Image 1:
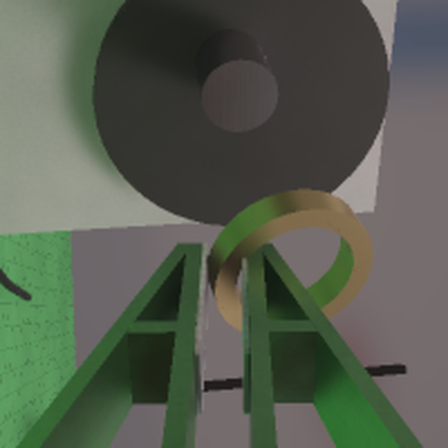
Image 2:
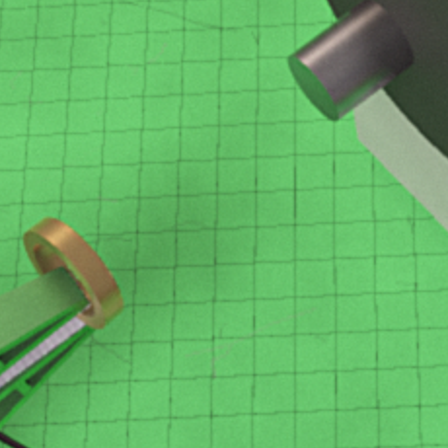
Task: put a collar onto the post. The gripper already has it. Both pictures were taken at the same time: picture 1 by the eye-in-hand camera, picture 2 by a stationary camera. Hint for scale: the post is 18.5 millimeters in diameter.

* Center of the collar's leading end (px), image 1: x=284, y=254
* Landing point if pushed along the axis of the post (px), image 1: x=236, y=99
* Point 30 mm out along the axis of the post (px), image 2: x=207, y=167
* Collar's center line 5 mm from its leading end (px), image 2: x=65, y=279
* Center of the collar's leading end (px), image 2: x=83, y=265
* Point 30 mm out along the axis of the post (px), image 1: x=258, y=154
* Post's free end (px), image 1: x=240, y=96
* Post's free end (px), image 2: x=312, y=88
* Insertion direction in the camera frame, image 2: [0.76, -0.60, 0.27]
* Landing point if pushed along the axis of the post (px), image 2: x=314, y=92
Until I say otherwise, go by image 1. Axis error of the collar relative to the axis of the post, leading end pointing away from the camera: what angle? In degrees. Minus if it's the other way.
-9
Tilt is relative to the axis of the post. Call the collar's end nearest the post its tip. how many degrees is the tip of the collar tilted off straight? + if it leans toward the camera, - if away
+9°
